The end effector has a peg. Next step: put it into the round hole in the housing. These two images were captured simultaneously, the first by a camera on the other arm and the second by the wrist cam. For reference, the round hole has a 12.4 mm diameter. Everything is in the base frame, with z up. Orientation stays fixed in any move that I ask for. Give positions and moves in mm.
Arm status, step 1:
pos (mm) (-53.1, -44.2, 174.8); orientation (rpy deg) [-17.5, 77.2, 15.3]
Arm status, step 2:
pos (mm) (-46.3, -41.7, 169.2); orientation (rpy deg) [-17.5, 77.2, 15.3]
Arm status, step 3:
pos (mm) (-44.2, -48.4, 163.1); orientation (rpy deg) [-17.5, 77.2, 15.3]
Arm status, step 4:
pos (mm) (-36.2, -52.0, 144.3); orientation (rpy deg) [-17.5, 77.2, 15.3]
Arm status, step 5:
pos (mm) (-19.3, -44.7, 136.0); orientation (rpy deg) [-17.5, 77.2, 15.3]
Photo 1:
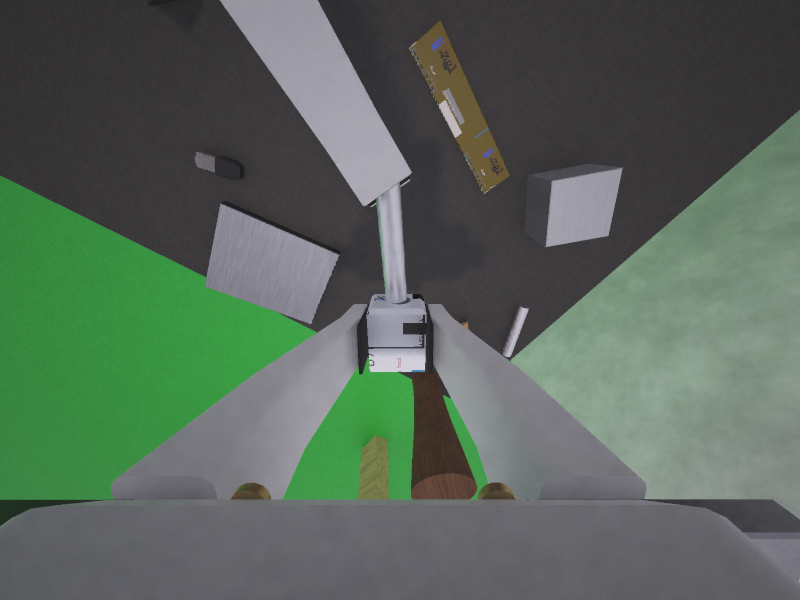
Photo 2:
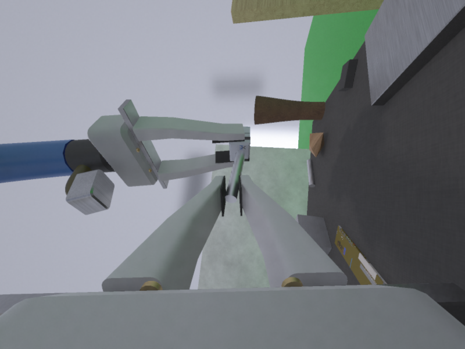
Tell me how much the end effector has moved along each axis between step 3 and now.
(24.9, 3.7, -27.1)
